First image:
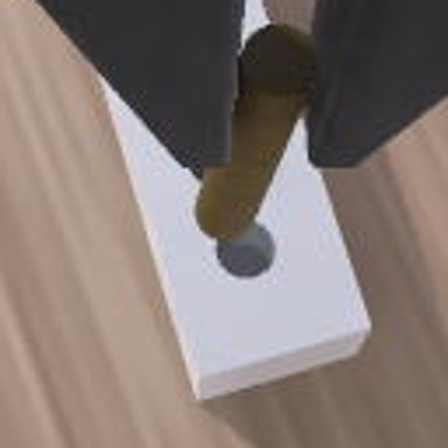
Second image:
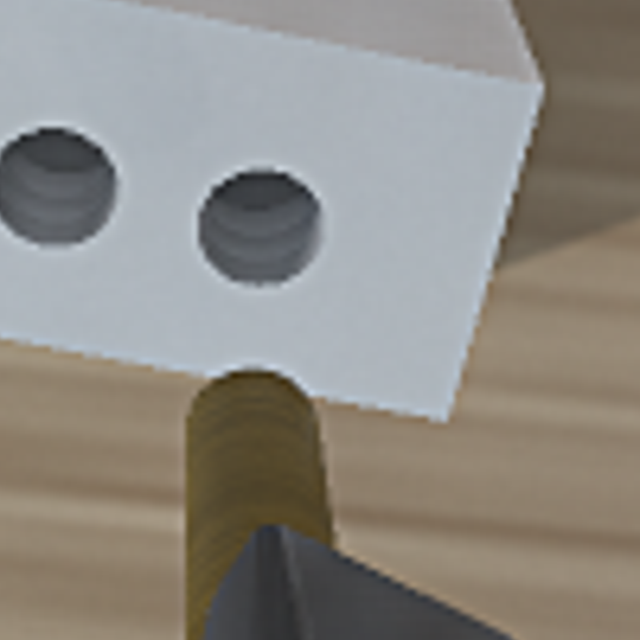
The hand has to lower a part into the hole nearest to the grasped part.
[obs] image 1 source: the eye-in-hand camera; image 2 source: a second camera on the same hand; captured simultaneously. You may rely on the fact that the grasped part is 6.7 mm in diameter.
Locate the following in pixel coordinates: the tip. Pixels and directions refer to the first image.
(224,211)

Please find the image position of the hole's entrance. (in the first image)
(245,249)

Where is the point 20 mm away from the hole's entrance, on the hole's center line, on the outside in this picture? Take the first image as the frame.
(254,200)

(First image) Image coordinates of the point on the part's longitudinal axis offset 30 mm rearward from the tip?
(264,104)

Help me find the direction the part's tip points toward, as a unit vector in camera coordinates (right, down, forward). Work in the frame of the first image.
[-0.09, 0.34, 0.94]

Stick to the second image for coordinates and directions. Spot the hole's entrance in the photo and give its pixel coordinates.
(260,228)

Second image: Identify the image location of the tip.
(251,430)

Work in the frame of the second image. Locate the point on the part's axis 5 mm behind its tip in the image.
(255,473)

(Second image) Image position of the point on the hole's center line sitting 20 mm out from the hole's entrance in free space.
(269,394)

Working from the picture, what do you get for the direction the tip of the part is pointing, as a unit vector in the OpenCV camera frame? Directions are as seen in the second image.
[-0.03, -0.33, 0.94]

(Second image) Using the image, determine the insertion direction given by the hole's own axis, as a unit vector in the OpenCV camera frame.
[-0.02, -0.41, 0.91]

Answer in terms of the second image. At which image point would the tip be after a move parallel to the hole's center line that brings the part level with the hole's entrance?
(246,277)

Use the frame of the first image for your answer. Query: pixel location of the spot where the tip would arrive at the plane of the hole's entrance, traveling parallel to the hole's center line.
(220,255)

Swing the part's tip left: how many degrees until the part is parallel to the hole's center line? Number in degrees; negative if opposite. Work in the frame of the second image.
-1

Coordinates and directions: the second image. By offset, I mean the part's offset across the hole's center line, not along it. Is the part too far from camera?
Yes

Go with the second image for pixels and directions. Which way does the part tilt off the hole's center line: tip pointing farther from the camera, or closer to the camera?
Farther

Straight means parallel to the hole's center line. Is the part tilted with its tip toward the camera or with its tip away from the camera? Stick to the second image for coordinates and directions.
It's tilted 5° with its tip away from the camera.

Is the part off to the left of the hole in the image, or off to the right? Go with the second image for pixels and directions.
It's off to the left.

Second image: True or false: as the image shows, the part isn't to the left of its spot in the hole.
False

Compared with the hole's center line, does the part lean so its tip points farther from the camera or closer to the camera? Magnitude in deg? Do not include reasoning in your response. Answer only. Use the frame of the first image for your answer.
Closer, 3 degrees

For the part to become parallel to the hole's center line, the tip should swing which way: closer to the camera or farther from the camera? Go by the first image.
Farther
